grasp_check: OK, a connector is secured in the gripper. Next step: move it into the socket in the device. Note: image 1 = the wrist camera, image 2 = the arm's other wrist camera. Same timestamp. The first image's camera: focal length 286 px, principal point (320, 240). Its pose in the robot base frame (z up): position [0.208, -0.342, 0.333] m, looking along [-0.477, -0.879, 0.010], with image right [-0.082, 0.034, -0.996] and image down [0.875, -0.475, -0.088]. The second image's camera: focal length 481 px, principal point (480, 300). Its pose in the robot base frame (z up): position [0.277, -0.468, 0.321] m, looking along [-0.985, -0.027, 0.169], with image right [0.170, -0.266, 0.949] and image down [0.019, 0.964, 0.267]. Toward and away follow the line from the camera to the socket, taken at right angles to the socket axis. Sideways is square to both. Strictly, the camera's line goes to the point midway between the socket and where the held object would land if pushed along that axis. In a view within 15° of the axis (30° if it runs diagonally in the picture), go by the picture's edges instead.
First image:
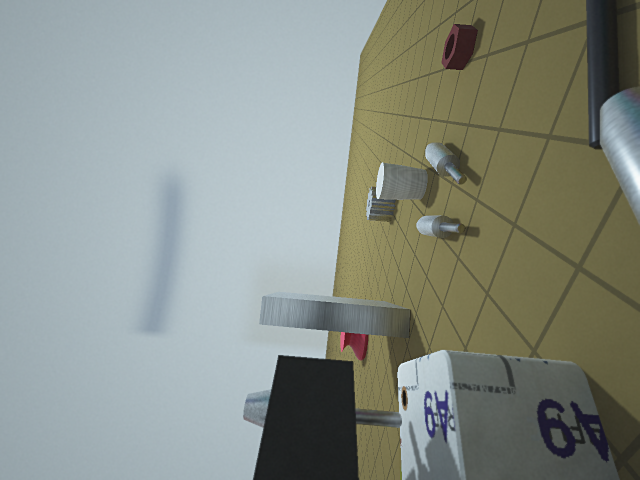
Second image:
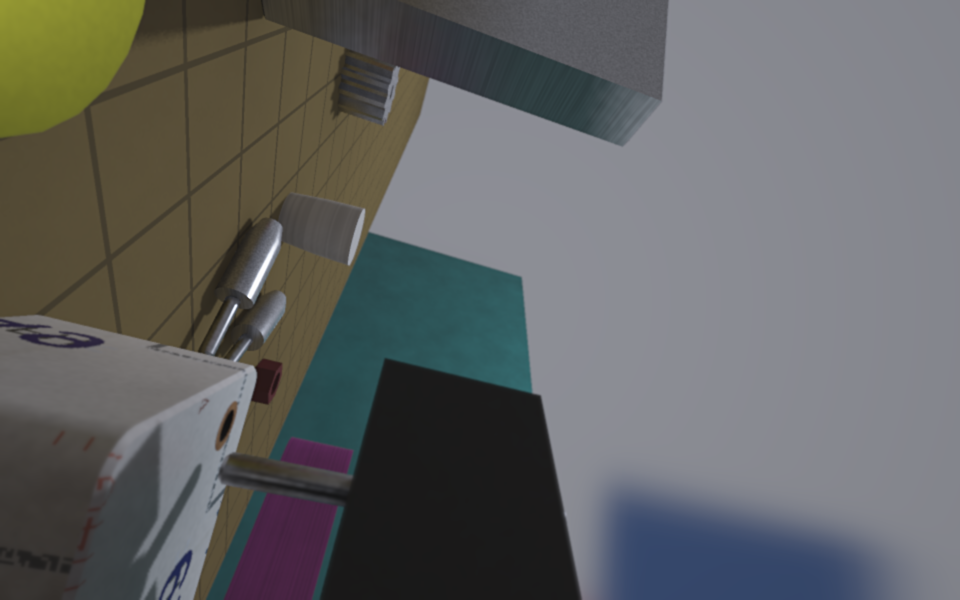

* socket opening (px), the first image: (404, 398)
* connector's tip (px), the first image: (400, 420)
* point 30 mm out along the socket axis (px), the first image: (309, 389)
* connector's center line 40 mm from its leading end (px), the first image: (266, 408)
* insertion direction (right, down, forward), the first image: [1.00, 0.09, -0.01]
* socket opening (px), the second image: (226, 425)
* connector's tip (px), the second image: (223, 466)
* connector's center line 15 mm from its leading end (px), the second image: (340, 489)
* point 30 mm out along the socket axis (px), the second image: (435, 470)
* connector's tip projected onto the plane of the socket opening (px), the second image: (203, 463)
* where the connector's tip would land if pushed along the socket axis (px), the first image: (408, 420)
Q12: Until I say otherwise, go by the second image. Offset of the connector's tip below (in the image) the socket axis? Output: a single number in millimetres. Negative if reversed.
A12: 5.1
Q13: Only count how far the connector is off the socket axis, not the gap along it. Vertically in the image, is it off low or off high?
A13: Low
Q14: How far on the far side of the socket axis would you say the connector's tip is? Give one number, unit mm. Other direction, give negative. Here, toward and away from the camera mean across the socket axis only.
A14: -4.3
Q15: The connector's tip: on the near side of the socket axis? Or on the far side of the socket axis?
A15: near side
